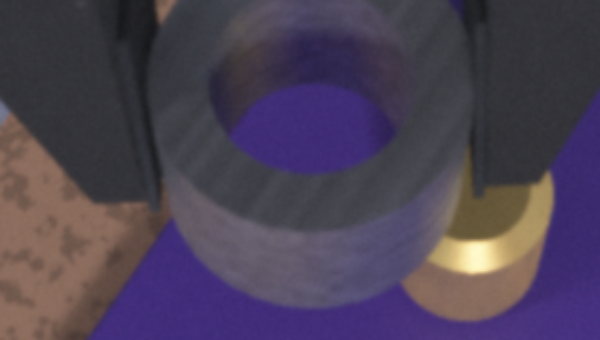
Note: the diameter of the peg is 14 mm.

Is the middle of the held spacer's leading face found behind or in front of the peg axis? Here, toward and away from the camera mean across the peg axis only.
In front
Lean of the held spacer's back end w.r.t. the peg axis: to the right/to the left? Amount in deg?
Right, 2°
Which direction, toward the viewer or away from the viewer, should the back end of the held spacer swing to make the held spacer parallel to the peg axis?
Toward
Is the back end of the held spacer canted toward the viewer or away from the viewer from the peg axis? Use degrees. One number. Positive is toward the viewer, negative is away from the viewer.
-5
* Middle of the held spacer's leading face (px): x=313, y=168
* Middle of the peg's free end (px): x=472, y=186
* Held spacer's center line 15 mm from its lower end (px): x=312, y=86
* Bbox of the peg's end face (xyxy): [414, 131, 530, 242]
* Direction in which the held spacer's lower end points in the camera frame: [-0.01, 0.42, 0.91]
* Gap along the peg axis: 8.8 mm
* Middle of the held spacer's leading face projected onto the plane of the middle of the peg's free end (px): x=318, y=200
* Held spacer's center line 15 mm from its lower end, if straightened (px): x=303, y=104
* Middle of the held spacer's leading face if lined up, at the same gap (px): x=475, y=153
